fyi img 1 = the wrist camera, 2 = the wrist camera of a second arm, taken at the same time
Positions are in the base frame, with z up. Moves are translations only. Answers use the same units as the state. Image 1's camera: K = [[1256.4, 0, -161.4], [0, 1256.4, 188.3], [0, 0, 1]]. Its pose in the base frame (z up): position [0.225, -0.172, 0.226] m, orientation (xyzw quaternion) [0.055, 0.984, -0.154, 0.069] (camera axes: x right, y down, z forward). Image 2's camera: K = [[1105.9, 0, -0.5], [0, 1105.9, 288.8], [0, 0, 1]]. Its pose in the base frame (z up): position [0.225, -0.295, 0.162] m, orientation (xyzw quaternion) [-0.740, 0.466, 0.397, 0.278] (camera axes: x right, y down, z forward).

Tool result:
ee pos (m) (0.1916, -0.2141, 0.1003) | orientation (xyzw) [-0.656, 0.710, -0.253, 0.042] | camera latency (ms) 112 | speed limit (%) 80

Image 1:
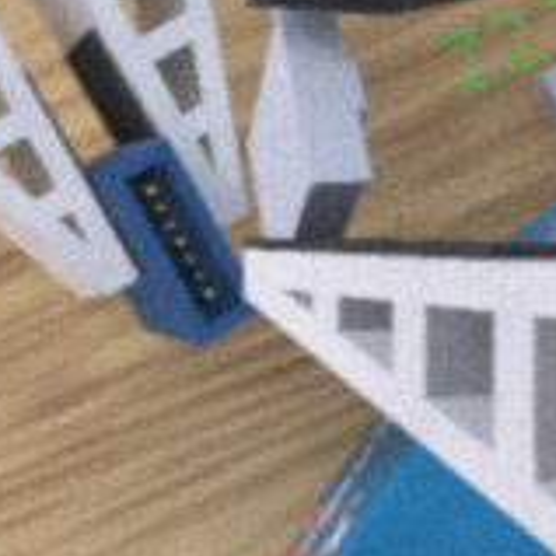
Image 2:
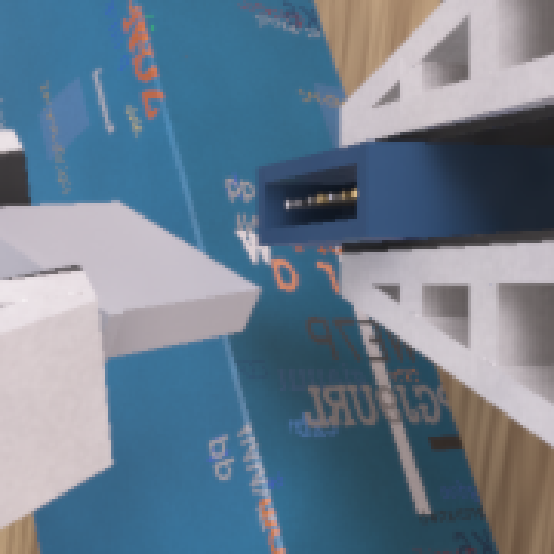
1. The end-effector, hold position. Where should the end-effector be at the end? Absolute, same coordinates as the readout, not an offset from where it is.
(0.1916, -0.2141, 0.1003)
